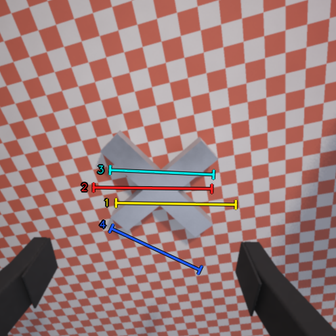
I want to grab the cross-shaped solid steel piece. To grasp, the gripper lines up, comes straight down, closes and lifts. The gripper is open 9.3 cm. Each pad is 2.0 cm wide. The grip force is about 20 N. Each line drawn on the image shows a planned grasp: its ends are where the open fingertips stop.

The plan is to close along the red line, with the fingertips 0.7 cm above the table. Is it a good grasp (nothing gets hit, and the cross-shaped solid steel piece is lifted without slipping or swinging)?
Yes.
